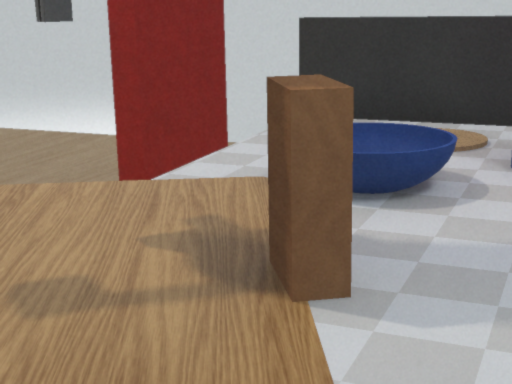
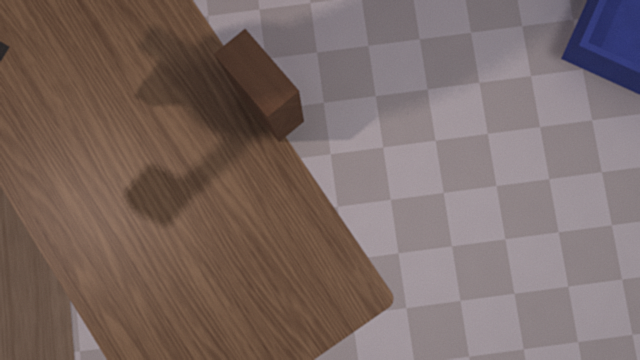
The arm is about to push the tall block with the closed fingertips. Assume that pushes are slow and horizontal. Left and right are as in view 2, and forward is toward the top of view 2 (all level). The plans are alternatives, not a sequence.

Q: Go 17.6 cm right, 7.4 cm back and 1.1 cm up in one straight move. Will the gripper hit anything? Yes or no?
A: No

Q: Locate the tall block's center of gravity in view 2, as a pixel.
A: (264, 91)

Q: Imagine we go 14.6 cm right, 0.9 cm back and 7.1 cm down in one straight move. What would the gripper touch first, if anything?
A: The tall block

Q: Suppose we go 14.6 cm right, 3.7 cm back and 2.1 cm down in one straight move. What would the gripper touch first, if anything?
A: Nothing

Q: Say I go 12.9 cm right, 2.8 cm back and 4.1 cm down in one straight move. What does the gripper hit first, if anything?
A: Nothing
